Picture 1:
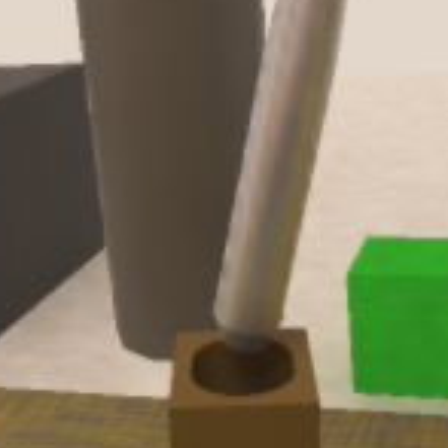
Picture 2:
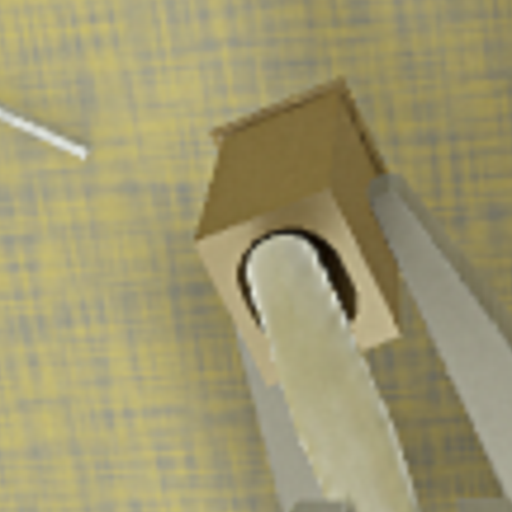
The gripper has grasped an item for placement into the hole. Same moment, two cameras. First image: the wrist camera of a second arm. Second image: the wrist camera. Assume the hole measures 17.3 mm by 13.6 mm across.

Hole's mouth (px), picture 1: (242, 364)
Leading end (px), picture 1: (242, 339)
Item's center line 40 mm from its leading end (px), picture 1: (300, 53)
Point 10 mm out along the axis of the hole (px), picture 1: (240, 294)
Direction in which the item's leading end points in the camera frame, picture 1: [-0.18, 0.93, 0.31]
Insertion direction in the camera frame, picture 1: [0.03, 0.96, 0.27]
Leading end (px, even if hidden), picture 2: (283, 268)
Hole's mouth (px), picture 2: (297, 289)
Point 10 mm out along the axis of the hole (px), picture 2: (293, 327)
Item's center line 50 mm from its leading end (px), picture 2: (365, 482)
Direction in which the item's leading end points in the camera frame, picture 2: [-0.21, -0.25, 0.95]
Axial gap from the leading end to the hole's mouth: 1.8 mm
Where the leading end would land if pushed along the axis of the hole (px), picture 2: (284, 261)
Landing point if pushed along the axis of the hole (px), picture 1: (242, 350)
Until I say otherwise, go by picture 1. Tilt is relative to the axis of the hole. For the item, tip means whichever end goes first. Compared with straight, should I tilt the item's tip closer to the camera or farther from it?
Closer to the camera.
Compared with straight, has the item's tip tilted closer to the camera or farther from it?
Farther from the camera.
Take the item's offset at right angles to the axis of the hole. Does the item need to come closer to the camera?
Yes.
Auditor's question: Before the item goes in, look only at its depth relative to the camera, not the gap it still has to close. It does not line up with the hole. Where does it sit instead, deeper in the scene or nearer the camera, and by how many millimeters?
Deeper in the scene, 4.2 mm
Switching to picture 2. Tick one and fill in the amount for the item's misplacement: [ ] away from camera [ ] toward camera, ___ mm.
Toward camera, 3.6 mm
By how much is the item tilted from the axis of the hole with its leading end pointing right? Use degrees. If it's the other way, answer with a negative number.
-12
